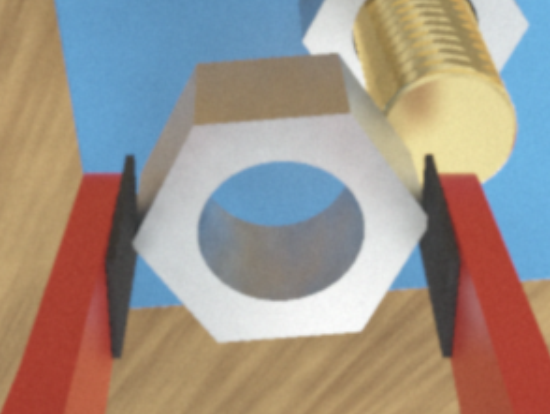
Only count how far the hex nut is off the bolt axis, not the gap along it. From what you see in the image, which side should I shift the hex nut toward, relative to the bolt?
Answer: The right

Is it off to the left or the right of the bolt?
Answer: left

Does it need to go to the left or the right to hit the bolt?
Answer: right
